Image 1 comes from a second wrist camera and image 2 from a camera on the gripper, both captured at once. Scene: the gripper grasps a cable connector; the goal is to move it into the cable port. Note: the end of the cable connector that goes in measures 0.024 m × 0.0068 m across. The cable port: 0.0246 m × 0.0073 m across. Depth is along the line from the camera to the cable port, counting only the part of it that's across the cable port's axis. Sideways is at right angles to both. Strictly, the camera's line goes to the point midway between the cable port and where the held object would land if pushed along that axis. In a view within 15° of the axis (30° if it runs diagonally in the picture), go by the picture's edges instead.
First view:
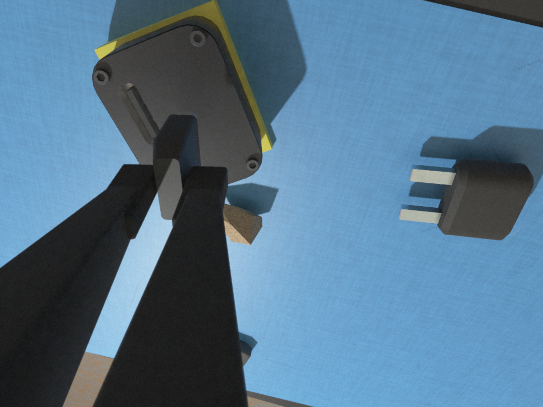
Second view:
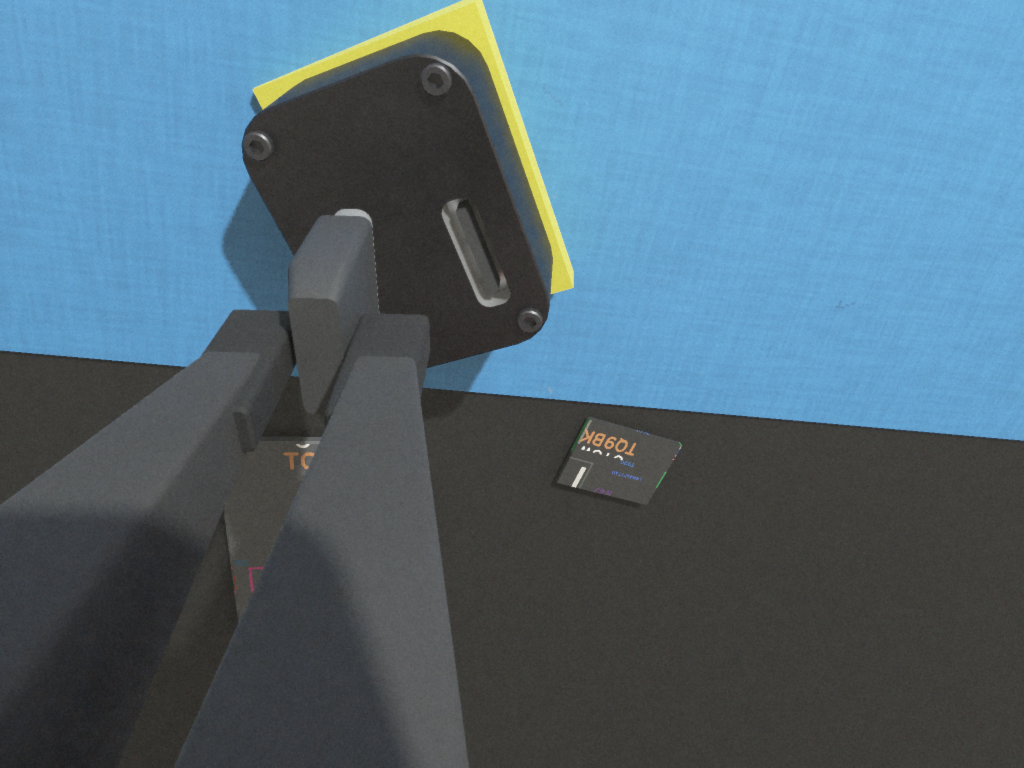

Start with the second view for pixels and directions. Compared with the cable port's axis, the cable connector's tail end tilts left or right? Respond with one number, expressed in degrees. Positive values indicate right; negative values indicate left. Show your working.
Leading end at (357, 271)
30 mm back along its center line: (320, 357)
If it were straight, that would be at (308, 361)
The difference has a component of 10.7 px right
At about 6.91 px/mm, that's 10.7 / 6.91 = 1.5 mm
Its tail end leans asin(1.5 / 30) = 3° that way, so its leading end points left
So: +3
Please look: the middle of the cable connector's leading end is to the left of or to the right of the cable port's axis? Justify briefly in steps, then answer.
Leading end at (357, 271), cable port at (477, 254)
Gap along the axis ≈ 18.2 mm
Pushed straight in, it lands at (379, 231)
Its miss has a component of 98.6 px left
Scale that way ≈ 4.98 px/mm
Offset = 98.6 / 4.98 = 19.8 mm
So: Left
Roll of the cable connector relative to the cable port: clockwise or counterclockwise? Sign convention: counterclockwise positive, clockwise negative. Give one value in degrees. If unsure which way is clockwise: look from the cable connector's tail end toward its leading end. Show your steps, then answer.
Across its leading end, its midline runs from (339, 271) to (376, 272)
Matched to the cable port, that would run from (341, 277) to (374, 266)
So it's rolled about 21° clockwise
So: -21
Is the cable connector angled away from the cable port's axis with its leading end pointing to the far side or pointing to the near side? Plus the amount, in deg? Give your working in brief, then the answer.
Leading end at (357, 271)
30 mm back along its center line: (320, 357)
If it were straight, that would be at (308, 361)
The difference has a component of 7.6 px to the near side
At about 5.31 px/mm, that's 7.6 / 5.31 = 1.4 mm
Its tail end leans asin(1.4 / 30) = 3° that way, so its leading end points to the far side
So: Far side, 3°
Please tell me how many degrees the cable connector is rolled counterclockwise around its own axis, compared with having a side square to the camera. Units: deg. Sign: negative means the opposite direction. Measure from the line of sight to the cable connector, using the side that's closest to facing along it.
+25
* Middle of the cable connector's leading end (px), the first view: (189, 144)
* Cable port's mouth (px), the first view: (141, 115)
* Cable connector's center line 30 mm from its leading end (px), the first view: (170, 190)
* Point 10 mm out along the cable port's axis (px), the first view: (134, 125)
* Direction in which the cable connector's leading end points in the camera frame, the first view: [0.01, -0.55, 0.83]
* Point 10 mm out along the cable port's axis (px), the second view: (471, 276)
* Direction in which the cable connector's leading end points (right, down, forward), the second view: [0.01, -0.55, 0.83]
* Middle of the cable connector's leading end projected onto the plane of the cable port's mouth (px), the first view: (195, 125)
